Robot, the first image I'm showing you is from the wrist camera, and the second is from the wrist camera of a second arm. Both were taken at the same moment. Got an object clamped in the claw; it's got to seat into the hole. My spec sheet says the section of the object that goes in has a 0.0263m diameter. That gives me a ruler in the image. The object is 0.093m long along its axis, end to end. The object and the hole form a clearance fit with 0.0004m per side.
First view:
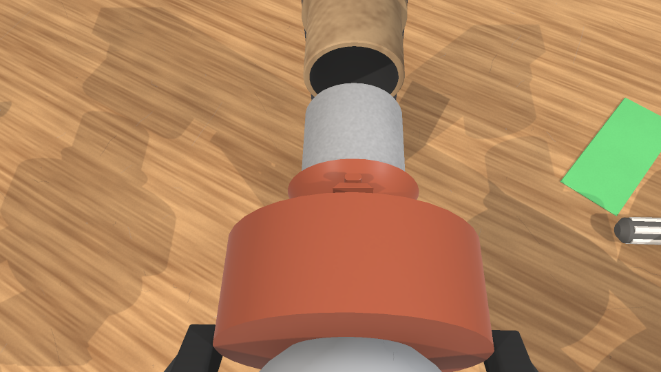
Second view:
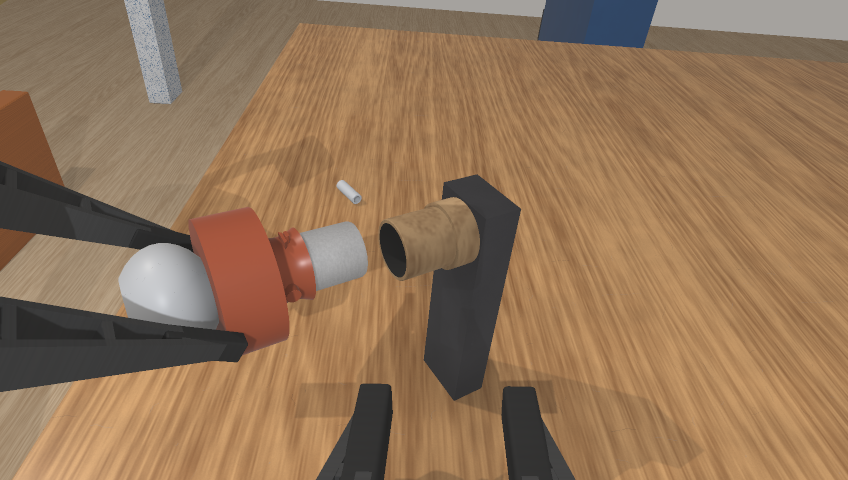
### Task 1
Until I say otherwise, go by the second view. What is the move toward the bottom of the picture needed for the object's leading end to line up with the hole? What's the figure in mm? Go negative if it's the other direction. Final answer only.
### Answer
6
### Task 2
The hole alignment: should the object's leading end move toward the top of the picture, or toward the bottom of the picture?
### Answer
down
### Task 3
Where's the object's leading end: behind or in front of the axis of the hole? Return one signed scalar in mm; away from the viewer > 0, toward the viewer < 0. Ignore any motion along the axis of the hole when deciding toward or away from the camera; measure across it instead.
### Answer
-5
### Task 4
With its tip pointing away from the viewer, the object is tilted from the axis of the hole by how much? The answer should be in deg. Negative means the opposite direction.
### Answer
0
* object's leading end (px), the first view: (353, 114)
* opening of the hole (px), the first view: (353, 79)
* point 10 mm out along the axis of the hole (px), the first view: (353, 104)
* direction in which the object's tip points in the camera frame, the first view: [0.03, -0.86, 0.51]
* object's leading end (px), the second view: (355, 248)
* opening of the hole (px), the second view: (392, 250)
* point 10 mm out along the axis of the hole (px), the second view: (373, 256)
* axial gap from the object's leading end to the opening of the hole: 19 mm
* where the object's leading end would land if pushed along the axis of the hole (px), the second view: (393, 238)
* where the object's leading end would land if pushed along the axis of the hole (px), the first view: (353, 61)
